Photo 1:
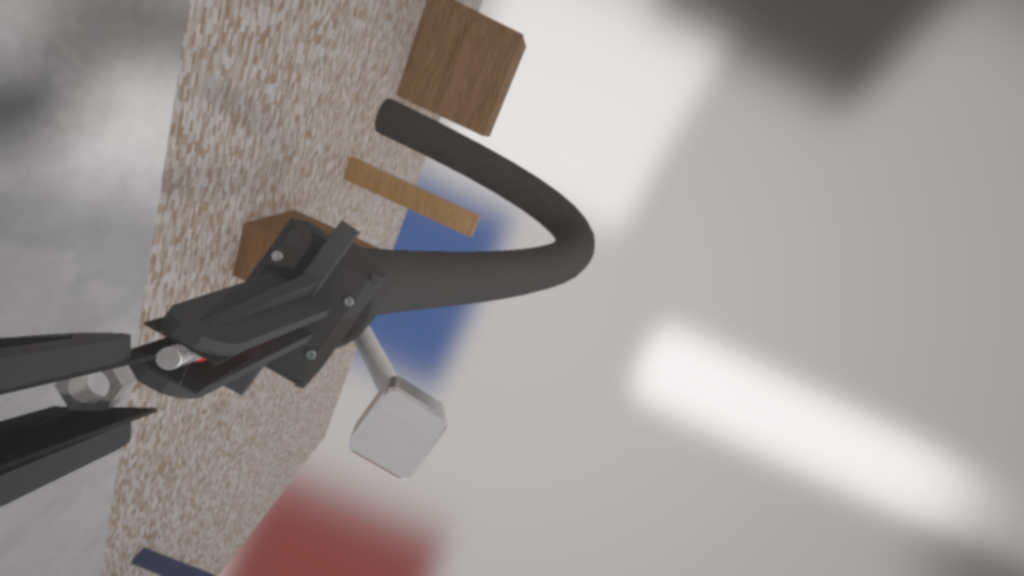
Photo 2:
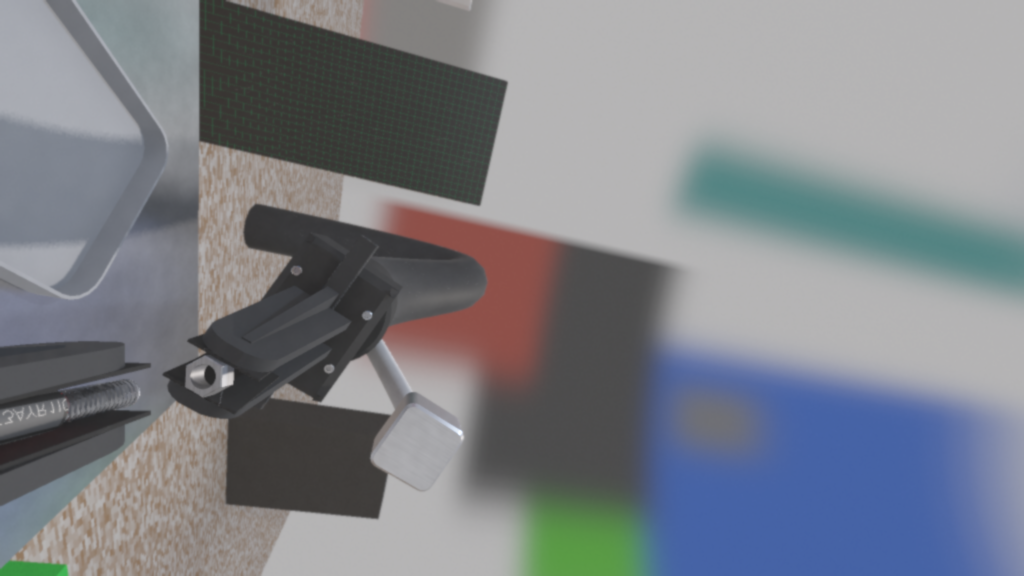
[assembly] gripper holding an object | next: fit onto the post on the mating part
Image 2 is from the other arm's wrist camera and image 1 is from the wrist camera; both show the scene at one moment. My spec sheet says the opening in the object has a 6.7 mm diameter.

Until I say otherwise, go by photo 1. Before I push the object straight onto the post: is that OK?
Yes. It's lined up and straight, so push it straight on.
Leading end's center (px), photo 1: [106, 379]
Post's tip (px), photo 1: [168, 358]
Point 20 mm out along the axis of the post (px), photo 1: [117, 376]
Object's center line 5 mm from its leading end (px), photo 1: [89, 385]
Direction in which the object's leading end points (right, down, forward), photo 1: [-0.23, -0.03, 0.97]
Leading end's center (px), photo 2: [203, 376]
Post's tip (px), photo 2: [126, 392]
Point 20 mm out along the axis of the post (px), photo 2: [194, 378]
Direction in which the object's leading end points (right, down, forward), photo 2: [0.02, -0.06, -1.00]
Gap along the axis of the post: 23 mm
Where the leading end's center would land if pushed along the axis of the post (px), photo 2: [126, 392]
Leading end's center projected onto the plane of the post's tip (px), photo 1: [168, 358]
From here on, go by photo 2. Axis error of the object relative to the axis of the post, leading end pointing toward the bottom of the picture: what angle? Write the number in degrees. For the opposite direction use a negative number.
0
